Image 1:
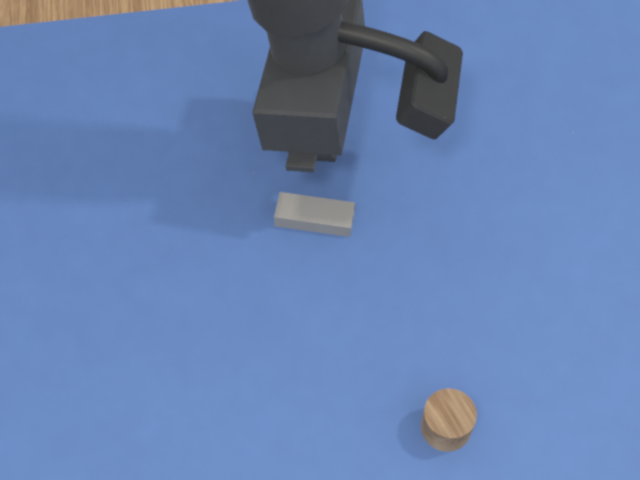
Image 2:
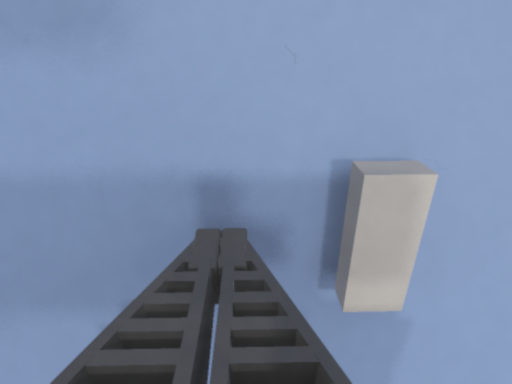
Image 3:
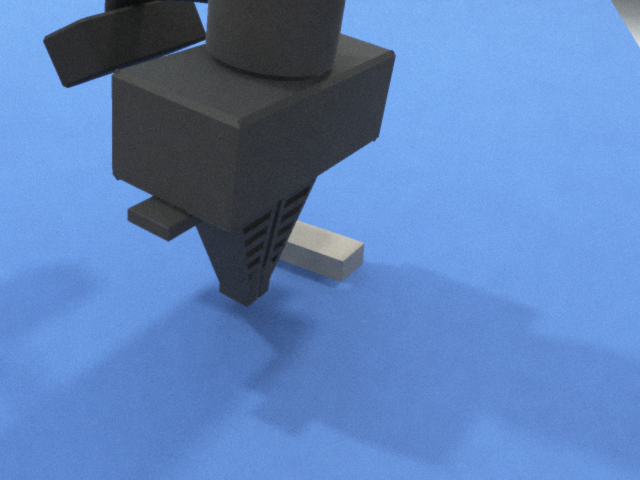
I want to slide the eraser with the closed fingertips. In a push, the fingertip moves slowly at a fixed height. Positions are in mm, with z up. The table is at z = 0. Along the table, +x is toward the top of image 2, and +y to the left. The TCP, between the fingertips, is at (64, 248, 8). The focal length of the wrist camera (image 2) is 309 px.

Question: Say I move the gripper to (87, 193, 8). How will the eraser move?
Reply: It slides, and turns clockwise by about 35° (seen from above).

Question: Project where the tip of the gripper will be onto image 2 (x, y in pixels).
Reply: (386, 186)

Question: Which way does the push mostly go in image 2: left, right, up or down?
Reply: right
